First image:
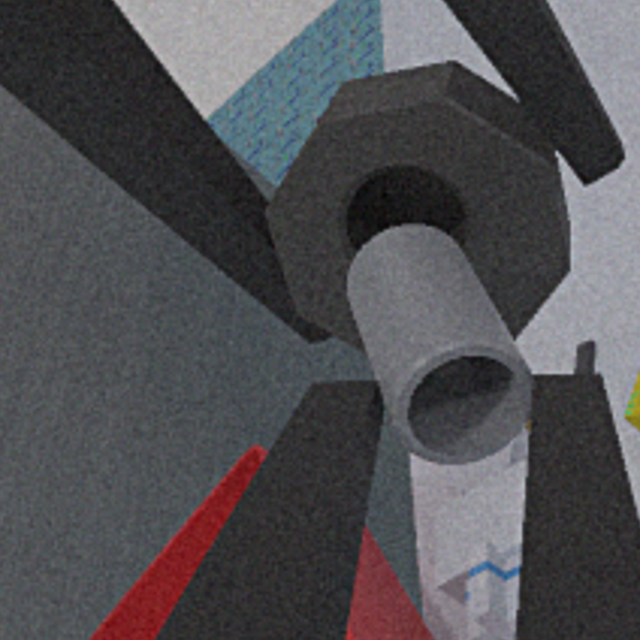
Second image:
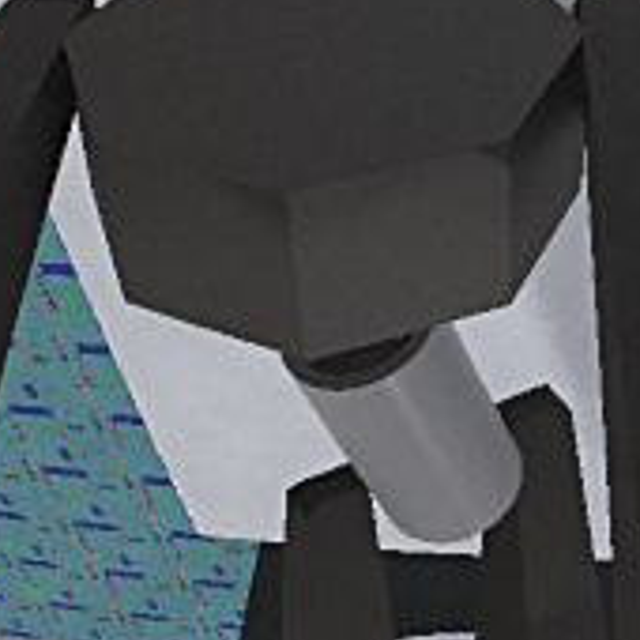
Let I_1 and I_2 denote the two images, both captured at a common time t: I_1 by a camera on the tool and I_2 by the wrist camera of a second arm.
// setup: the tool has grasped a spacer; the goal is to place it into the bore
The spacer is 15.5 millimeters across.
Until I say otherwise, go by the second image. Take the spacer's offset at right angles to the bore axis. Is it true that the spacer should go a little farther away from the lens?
No
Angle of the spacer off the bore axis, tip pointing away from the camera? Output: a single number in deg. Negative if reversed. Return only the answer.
-8
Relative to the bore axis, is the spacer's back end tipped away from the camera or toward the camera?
Away
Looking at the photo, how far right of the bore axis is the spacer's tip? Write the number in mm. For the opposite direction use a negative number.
1.6
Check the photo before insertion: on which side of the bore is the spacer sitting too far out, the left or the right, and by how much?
The right, 1.6 mm
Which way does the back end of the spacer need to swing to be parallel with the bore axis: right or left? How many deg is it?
Left, 17 degrees
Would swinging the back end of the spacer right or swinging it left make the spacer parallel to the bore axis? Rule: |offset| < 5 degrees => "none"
Left
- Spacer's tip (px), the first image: (407, 281)
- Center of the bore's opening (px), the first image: (405, 229)
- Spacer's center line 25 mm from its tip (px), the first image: (456, 386)
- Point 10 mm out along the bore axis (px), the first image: (395, 263)
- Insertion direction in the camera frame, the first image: [0.01, -0.53, 0.85]
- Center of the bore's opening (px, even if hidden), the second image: (328, 212)
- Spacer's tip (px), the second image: (356, 320)
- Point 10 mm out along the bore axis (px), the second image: (337, 301)
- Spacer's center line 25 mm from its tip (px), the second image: (440, 462)
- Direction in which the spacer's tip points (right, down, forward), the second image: [-0.28, -0.74, -0.61]
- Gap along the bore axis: 13.7 mm
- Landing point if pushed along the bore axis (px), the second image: (345, 200)
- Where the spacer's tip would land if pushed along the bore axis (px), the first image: (420, 233)
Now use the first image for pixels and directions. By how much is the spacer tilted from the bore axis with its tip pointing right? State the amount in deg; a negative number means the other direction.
-18
